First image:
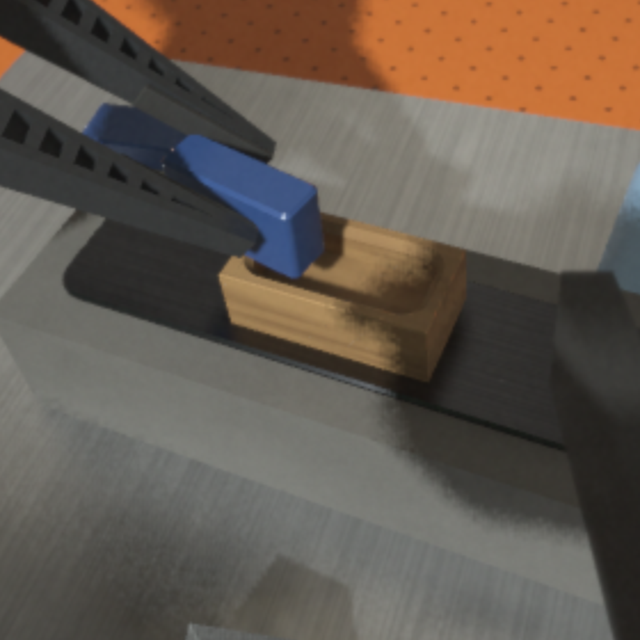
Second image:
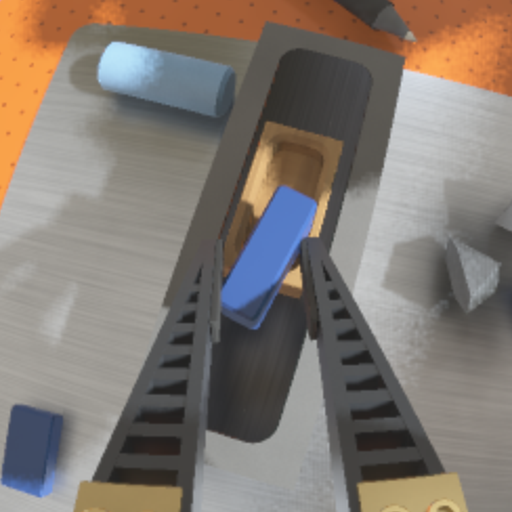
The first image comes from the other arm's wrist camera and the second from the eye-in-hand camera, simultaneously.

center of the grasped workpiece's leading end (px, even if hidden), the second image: [267, 268]
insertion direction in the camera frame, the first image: [0.06, 0.68, 0.73]
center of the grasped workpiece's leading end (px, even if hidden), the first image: [250, 235]
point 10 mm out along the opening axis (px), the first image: [338, 231]
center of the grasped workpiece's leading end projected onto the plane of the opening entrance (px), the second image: [267, 269]
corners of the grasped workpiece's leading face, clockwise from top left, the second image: [278, 212], [308, 226], [254, 328], [223, 311]
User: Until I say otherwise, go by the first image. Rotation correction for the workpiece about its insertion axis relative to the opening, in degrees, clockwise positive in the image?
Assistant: -11.1
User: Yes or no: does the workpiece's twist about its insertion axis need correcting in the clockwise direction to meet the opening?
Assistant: No
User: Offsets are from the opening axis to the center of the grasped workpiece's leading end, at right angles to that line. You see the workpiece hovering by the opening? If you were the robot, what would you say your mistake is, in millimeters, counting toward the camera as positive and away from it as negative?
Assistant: -11 mm
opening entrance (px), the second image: [284, 199]
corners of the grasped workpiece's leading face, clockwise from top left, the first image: [180, 221], [208, 196], [322, 250], [296, 278]
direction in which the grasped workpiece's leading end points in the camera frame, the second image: [0.05, 0.30, 0.95]
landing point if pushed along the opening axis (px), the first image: [251, 241]
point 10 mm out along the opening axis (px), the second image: [285, 187]
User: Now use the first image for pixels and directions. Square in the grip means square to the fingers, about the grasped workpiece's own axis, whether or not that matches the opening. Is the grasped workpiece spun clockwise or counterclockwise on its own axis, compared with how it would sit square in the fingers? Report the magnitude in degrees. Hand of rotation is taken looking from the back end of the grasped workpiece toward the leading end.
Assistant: clockwise, 29.4 degrees
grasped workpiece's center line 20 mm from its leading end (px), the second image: [267, 249]
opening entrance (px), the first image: [342, 261]
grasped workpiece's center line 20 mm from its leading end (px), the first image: [237, 172]
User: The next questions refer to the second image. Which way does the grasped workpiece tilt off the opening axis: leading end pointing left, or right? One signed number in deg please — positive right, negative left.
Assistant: 0.2
